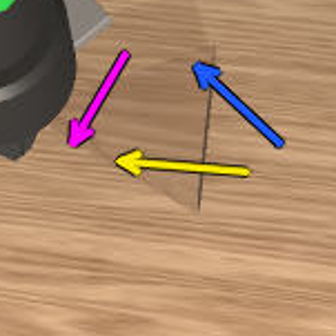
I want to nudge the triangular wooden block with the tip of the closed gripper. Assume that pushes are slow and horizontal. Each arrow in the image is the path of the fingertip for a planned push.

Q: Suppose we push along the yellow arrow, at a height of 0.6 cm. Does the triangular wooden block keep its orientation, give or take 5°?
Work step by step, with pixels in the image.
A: The push goes from (246, 171) to (120, 161).
In the image, it goes mostly left.
The center of mass is at (153, 125). Projected to the push's height, it's at (154, 131).
The push's line passes below the center of mass.
Pushing left, below the center of mass, turns it clockwise.
Answer: No.
